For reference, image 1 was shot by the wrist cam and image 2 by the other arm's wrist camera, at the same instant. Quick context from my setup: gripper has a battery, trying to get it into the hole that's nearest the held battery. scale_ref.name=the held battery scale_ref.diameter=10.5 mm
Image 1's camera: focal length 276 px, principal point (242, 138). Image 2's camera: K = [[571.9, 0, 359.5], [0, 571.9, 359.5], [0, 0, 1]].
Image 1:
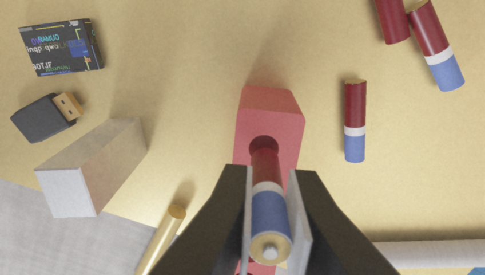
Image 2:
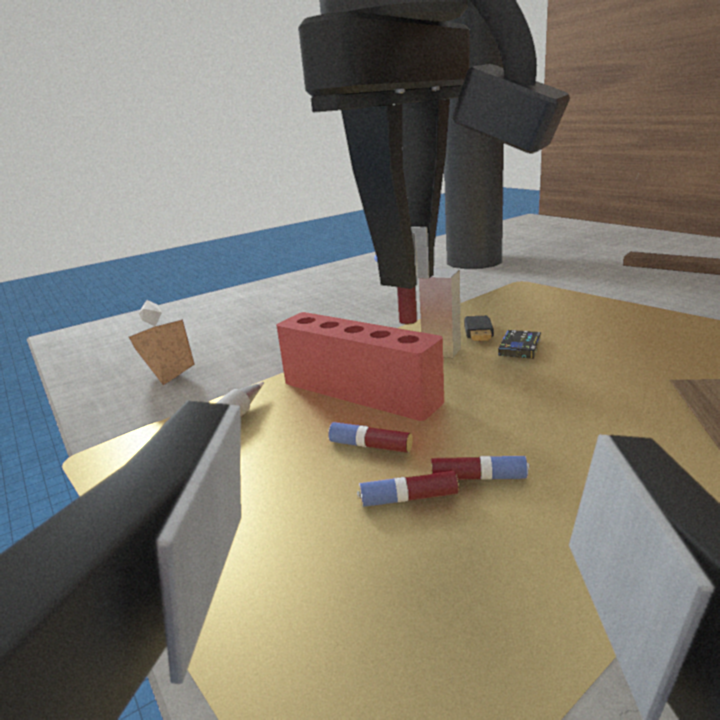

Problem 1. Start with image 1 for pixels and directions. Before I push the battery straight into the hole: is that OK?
Yes. It's lined up and straight, so guide it straight in.
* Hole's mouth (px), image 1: (263, 149)
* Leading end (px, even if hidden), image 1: (264, 160)
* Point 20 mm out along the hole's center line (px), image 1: (265, 174)
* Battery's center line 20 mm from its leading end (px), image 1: (266, 190)
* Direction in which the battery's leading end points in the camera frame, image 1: [0.04, -0.40, 0.92]
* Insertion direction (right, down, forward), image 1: [0.04, -0.40, 0.92]
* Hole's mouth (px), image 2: (408, 339)
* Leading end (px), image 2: (408, 321)
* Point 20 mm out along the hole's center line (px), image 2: (406, 305)
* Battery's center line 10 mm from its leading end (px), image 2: (407, 304)
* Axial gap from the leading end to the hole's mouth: 11 mm
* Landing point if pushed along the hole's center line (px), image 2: (409, 339)
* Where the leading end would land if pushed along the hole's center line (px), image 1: (263, 147)
